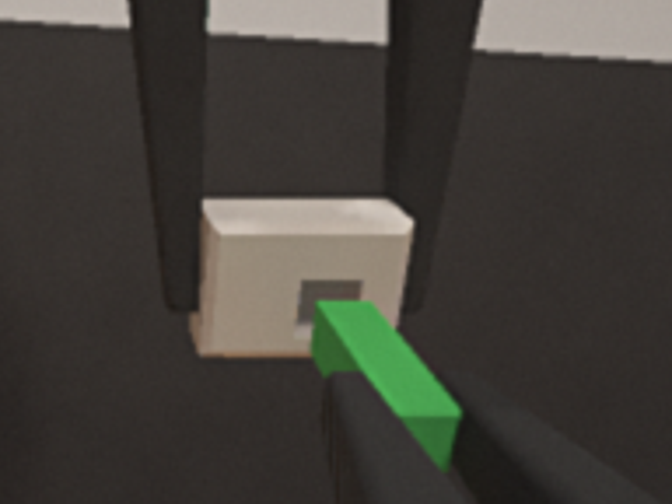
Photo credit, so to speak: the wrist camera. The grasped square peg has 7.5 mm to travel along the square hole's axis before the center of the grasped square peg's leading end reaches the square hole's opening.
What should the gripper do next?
It's lined up and straight, so slide it straight in.
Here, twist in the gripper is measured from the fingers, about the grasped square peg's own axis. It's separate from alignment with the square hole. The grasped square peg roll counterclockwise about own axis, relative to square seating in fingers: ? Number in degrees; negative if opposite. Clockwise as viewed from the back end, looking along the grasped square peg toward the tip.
0
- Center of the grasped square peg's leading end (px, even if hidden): (339, 325)
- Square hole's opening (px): (327, 309)
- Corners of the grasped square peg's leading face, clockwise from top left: (318, 302), (366, 302), (359, 347), (312, 347)
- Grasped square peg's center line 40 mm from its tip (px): (416, 436)
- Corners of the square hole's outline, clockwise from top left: (301, 280), (361, 280), (353, 336), (294, 336)
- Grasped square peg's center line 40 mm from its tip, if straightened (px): (416, 436)
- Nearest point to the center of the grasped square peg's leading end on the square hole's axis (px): (339, 325)
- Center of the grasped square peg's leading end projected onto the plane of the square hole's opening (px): (327, 309)
